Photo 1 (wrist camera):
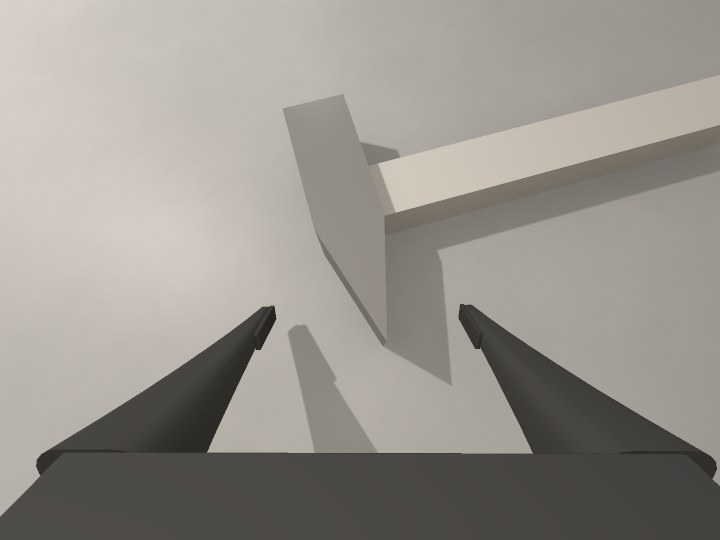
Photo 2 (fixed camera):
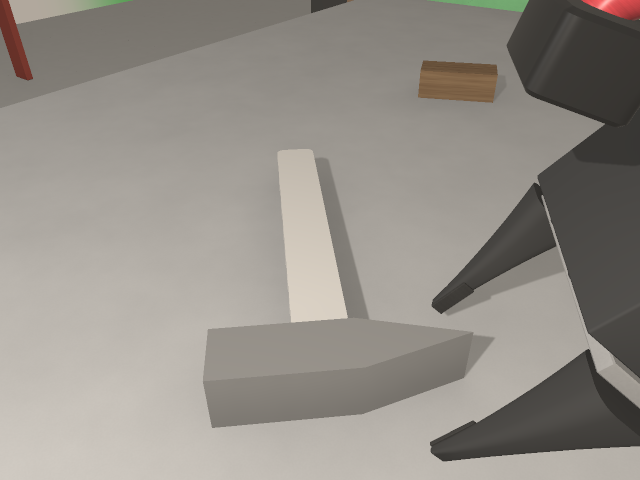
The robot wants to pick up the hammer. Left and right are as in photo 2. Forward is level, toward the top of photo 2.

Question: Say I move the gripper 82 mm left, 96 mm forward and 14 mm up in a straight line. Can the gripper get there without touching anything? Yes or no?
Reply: No
